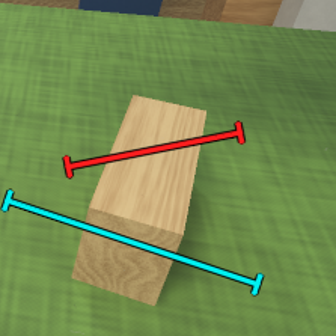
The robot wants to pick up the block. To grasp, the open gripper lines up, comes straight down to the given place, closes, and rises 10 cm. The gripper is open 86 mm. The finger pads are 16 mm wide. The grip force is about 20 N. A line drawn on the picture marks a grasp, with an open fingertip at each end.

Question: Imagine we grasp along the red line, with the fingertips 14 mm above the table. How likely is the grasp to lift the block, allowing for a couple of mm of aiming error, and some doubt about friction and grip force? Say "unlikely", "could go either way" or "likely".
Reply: unlikely
